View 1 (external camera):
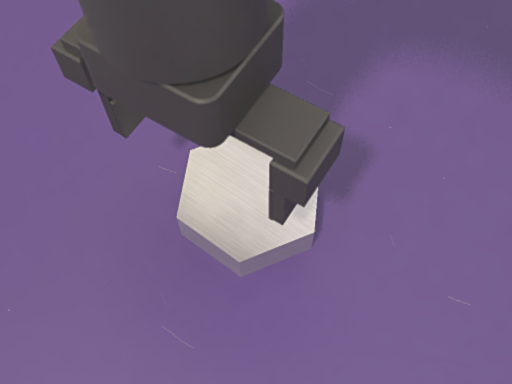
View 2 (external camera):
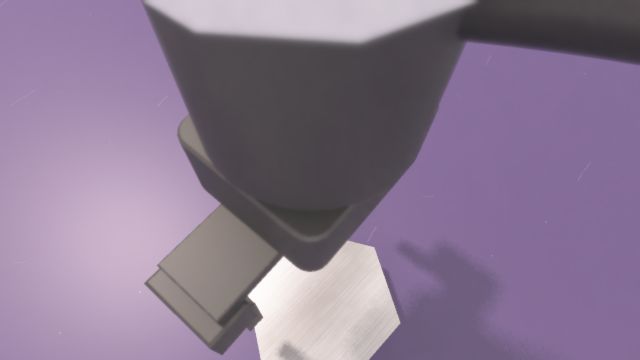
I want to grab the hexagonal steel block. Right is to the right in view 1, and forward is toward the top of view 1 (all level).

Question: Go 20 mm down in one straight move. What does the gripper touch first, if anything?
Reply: Nothing
